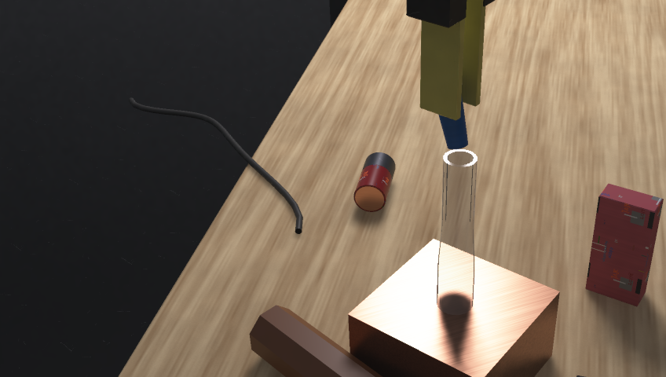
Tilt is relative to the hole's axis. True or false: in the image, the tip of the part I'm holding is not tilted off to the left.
True

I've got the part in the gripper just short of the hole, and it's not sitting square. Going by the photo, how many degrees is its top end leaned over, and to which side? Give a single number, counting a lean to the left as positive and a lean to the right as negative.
12°

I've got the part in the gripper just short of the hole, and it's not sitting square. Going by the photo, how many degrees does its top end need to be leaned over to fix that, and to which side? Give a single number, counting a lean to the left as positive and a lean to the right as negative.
-12°

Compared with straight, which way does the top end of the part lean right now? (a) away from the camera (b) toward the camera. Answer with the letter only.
a

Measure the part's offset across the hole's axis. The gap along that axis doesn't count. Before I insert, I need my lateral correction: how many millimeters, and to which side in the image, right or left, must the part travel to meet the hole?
1.5 mm, right

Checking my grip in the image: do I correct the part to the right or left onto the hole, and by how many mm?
Right, 1.5 mm

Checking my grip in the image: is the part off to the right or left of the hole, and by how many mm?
Left, 1.5 mm
